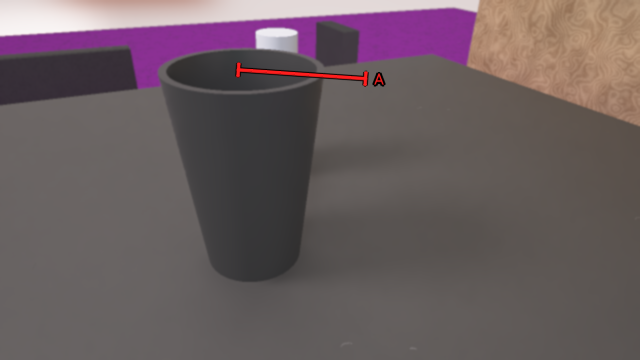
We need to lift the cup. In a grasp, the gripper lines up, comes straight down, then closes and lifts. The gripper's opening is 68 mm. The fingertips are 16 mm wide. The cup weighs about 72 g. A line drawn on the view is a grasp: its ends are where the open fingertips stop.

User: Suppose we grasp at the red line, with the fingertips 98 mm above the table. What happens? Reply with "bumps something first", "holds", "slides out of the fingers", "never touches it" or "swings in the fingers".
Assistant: bumps something first
